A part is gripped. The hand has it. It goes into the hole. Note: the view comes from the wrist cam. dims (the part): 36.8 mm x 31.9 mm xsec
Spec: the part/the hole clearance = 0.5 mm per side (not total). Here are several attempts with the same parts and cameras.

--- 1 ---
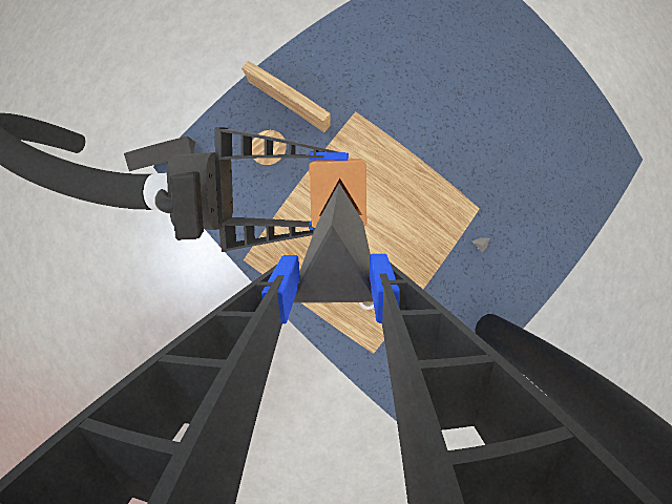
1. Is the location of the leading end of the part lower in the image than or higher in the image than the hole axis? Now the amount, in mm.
0.0 mm
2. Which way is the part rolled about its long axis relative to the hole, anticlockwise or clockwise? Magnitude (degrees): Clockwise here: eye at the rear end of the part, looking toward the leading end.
0 degrees
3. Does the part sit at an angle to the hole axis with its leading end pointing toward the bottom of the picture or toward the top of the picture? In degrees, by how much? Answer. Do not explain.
0 degrees
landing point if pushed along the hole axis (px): (340, 203)
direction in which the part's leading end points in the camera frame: [0.01, -0.34, 0.94]
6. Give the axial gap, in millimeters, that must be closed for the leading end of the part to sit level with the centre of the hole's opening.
Unclear when looking along the axis: probably 9 to 38 mm. A look from the side would help.

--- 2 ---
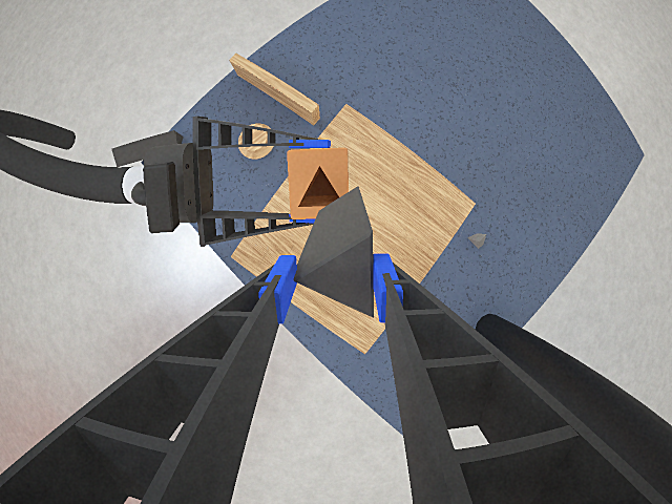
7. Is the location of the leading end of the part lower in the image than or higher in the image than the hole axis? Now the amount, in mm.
lower, 11.5 mm
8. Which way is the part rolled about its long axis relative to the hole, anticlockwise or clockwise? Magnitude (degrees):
clockwise, 29 degrees
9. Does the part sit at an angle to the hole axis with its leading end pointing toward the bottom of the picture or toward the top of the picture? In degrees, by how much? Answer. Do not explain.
0 degrees
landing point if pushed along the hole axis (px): (345, 206)
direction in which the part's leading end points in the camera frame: [0.01, -0.34, 0.94]
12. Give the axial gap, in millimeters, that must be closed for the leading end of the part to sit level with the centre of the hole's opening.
Unclear when looking along the axis: probably 0 to 21 mm. A look from the side would help.

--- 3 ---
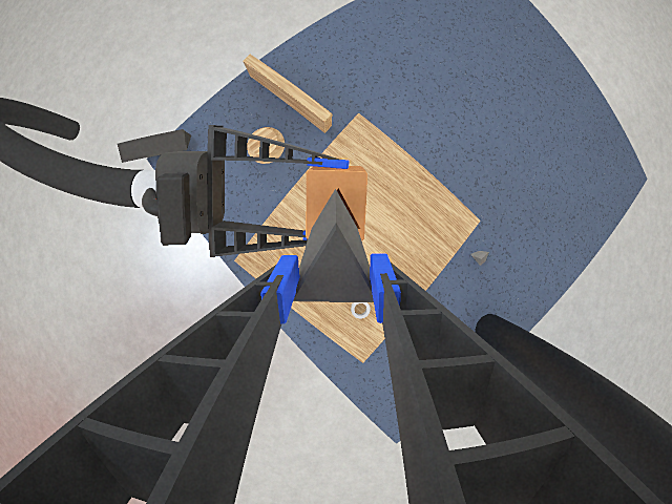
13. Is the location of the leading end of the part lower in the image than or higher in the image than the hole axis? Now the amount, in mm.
higher, 1.6 mm
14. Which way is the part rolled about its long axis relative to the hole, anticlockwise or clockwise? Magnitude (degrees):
anticlockwise, 1 degree
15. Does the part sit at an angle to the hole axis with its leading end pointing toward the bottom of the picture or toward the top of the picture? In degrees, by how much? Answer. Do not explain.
down, 3 degrees
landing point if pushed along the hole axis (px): (335, 213)
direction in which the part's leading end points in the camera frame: [-0.02, -0.31, 0.95]
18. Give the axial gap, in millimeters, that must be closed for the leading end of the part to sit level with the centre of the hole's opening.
Unclear when looking along the axis: probably 0 to 17 mm. A look from the side would help.

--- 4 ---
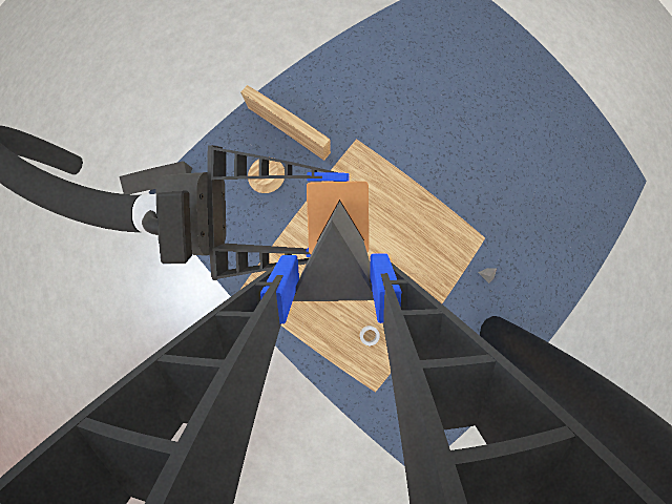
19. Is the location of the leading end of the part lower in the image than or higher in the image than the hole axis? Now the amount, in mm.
lower, 0.3 mm
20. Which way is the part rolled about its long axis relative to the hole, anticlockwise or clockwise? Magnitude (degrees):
0 degrees
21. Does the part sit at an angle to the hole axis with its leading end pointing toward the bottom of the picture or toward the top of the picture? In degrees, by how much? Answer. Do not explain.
0 degrees
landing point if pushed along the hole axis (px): (340, 227)
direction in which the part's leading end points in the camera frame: [0.02, -0.23, 0.97]
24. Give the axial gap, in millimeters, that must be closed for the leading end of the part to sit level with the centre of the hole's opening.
Unclear when looking along the axis: probably 0 to 10 mm. A look from the side would help.

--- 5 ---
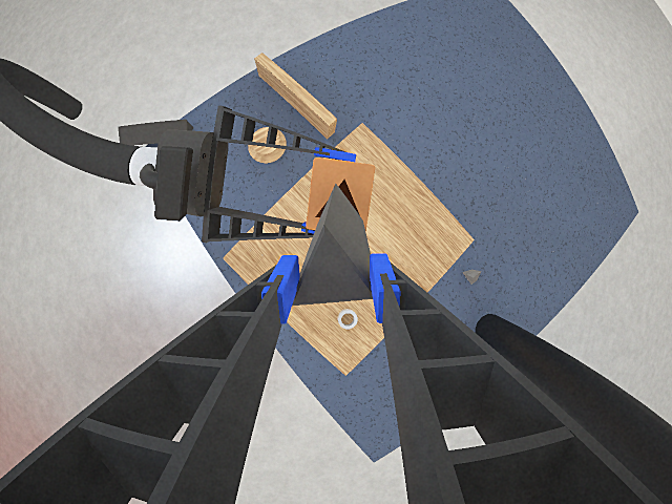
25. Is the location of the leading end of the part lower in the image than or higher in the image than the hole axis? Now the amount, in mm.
lower, 2.1 mm
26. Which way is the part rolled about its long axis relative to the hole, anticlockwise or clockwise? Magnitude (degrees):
anticlockwise, 13 degrees
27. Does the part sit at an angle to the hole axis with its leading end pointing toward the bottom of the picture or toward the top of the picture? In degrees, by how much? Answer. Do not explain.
up, 4 degrees
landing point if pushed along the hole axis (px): (338, 208)
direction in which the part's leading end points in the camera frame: [0.01, -0.34, 0.94]
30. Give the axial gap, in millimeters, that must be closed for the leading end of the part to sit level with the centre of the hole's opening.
Unclear when looking along the axis: probably 0 to 12 mm. A look from the side would help.

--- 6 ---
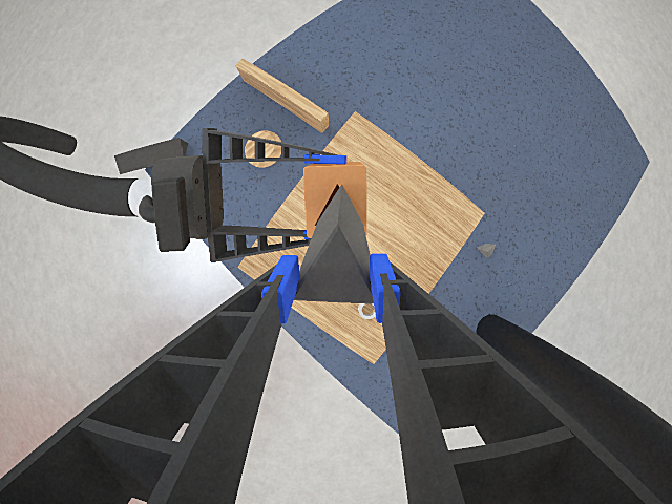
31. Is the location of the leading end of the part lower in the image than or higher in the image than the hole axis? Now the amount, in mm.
higher, 0.9 mm
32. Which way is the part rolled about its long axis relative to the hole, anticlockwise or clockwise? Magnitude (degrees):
clockwise, 4 degrees
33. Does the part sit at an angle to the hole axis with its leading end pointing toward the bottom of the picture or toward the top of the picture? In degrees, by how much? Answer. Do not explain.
0 degrees
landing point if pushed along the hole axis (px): (340, 210)
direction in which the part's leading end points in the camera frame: [0.01, -0.33, 0.94]
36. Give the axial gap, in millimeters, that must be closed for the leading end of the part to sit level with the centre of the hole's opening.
Unclear when looking along the axis: probably 0 to 10 mm. A look from the side would help.

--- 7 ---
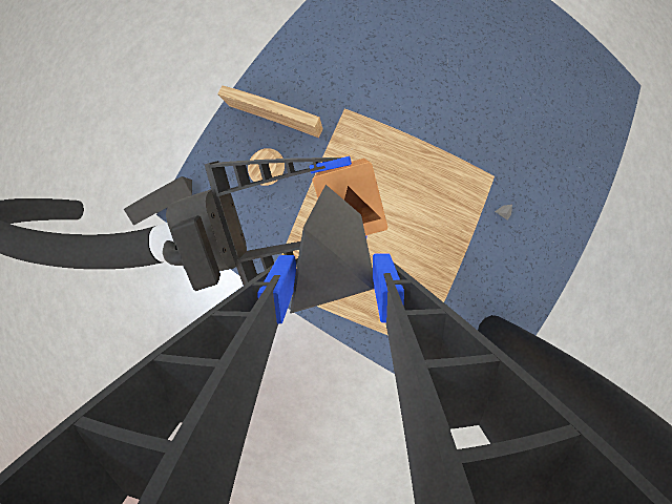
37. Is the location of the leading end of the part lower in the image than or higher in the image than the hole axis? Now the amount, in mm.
higher, 3.3 mm
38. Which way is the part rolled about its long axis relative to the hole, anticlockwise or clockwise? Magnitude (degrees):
anticlockwise, 3 degrees
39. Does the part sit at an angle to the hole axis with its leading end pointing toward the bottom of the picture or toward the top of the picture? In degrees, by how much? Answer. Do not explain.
down, 1 degree
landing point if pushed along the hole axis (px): (334, 207)
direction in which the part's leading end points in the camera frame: [0.01, -0.34, 0.94]
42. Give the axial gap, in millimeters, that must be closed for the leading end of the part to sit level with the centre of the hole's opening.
Unclear when looking along the axis: probably 0 to 15 mm. A look from the side would help.

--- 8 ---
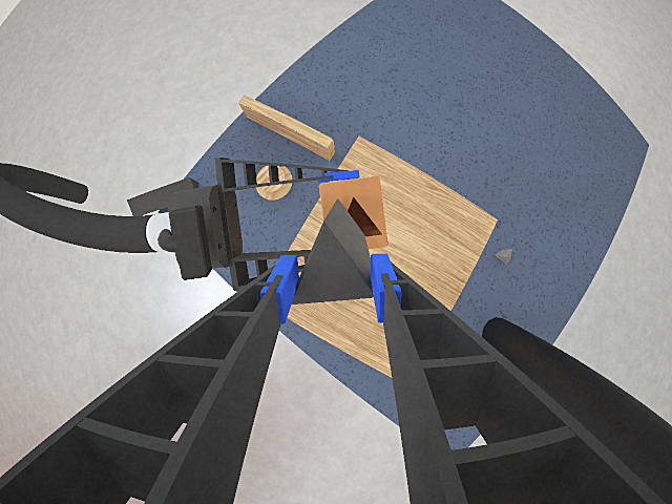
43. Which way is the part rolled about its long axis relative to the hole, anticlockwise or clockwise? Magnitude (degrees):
clockwise, 2 degrees
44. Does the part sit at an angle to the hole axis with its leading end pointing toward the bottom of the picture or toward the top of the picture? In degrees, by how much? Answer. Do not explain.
up, 1 degree
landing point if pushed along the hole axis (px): (340, 224)
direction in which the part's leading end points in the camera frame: [0.03, -0.25, 0.97]
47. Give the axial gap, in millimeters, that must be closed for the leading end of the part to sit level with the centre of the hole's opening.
Unclear when looking along the axis: probably 0 to 12 mm. A look from the side would help.
